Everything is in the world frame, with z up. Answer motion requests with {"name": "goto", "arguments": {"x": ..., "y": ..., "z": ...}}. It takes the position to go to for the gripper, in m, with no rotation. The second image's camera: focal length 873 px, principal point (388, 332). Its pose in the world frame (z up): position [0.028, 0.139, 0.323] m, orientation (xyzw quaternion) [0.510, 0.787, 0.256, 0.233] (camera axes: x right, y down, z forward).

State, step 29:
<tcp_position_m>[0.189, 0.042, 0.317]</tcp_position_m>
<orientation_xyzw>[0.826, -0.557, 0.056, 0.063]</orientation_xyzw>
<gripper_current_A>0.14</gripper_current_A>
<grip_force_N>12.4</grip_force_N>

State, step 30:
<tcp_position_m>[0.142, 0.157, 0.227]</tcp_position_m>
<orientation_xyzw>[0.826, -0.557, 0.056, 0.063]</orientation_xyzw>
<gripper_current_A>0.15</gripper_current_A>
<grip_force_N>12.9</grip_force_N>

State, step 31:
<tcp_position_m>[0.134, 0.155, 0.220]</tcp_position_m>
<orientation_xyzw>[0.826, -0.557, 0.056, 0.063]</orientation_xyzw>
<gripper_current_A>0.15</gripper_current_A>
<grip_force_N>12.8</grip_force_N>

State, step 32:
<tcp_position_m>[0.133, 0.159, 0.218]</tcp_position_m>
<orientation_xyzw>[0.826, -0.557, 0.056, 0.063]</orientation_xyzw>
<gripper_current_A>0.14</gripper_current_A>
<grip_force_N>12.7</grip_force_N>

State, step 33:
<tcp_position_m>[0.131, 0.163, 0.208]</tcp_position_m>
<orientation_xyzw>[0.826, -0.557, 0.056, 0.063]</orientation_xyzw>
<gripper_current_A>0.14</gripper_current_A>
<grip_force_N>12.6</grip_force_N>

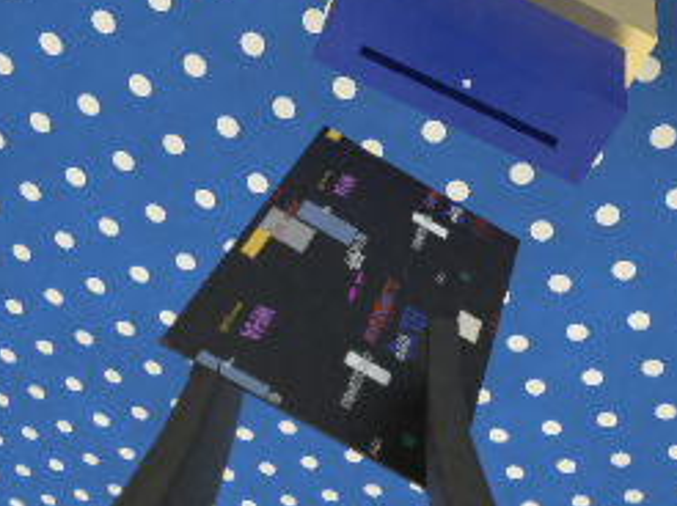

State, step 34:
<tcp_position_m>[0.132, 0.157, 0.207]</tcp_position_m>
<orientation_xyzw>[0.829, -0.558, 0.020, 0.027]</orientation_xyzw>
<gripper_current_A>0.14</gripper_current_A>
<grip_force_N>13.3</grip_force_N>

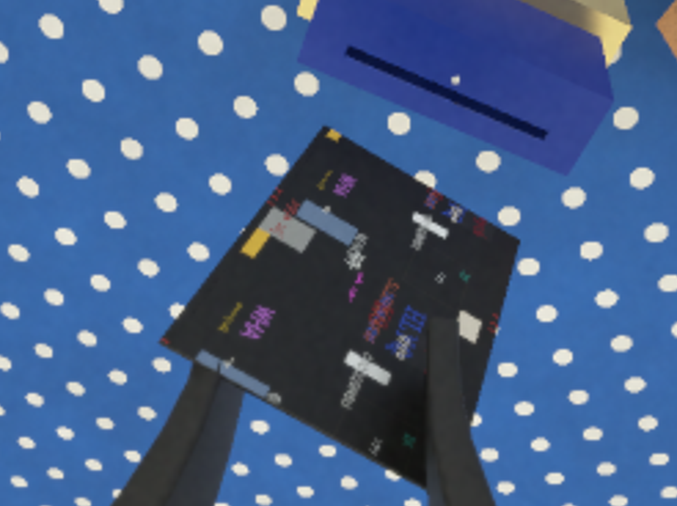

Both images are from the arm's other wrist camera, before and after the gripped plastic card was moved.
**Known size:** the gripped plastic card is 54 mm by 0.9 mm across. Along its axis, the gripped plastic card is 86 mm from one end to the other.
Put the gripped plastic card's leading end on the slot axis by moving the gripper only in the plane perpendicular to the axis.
{"name": "goto", "arguments": {"x": 0.122, "y": 0.157, "z": 0.207}}
